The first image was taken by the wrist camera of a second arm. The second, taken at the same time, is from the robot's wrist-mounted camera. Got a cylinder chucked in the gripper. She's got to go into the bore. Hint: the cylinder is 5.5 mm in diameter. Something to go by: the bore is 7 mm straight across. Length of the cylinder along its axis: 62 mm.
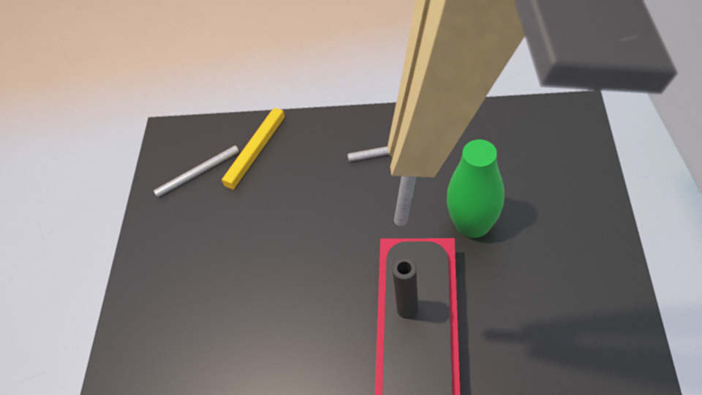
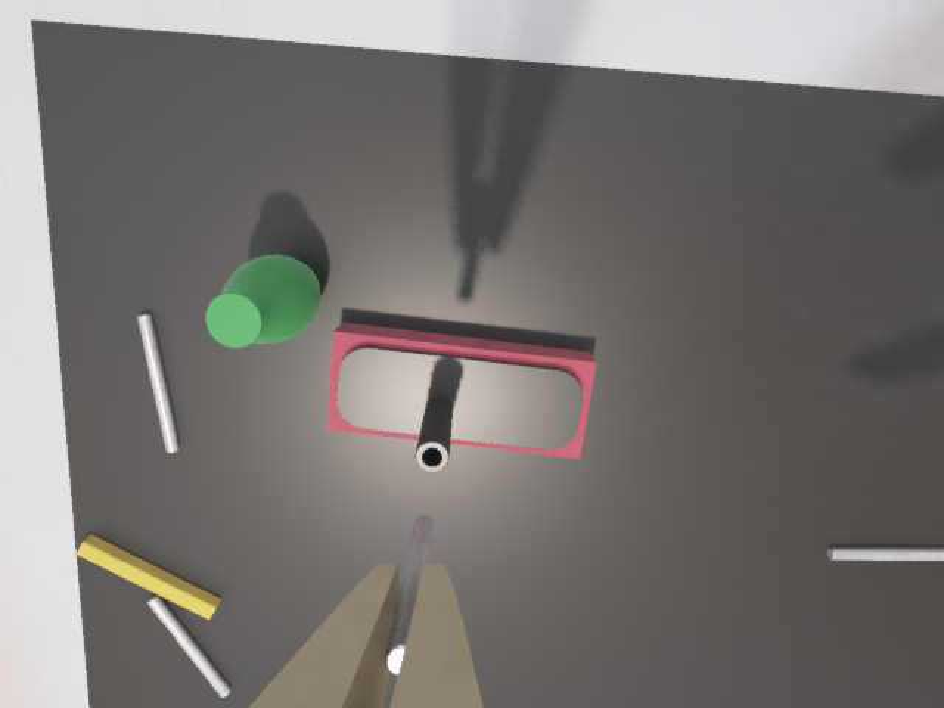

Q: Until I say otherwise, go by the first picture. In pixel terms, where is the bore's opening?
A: (404, 268)
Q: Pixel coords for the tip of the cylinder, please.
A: (400, 221)
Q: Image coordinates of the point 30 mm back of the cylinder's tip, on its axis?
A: (408, 179)
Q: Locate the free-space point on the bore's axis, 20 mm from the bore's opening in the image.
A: (402, 247)
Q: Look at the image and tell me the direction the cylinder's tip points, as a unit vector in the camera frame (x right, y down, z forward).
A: [-0.03, 0.55, 0.83]
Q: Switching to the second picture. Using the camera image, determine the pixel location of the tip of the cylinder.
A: (424, 523)
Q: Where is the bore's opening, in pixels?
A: (432, 457)
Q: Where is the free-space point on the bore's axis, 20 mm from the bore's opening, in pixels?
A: (428, 484)
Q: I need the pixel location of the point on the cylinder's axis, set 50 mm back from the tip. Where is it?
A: (407, 622)
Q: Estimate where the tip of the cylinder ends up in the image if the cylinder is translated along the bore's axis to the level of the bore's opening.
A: (433, 457)
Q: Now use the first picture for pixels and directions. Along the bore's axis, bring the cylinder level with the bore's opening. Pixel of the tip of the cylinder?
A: (404, 269)
